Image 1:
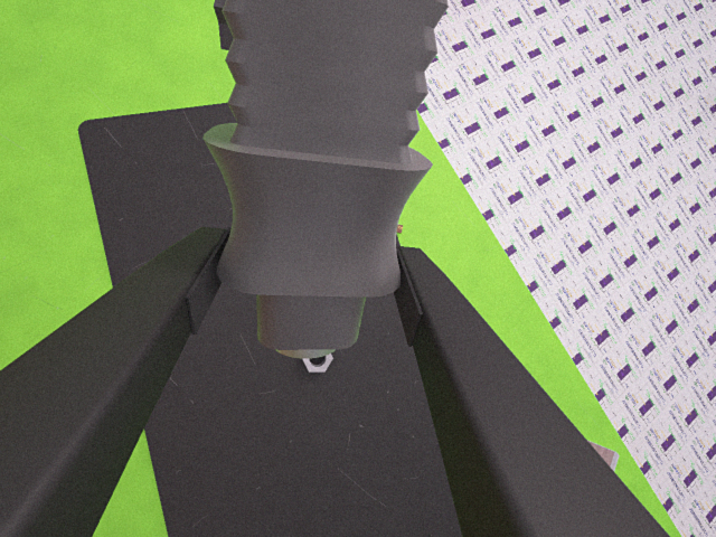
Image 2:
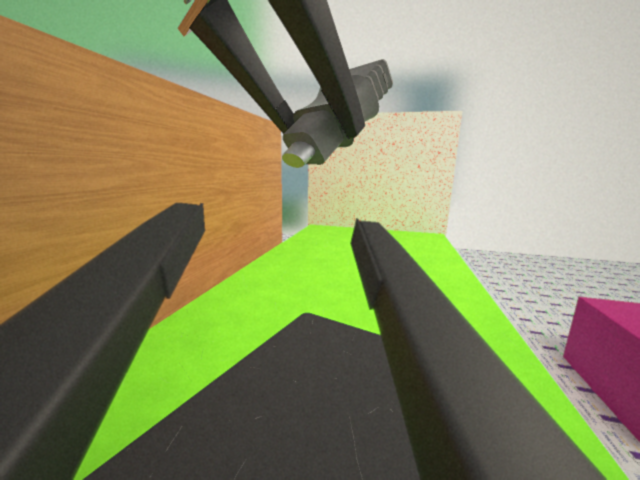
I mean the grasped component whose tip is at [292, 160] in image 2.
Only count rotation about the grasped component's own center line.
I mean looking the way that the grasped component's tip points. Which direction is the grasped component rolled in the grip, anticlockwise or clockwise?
anticlockwise
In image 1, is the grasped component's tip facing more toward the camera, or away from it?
away
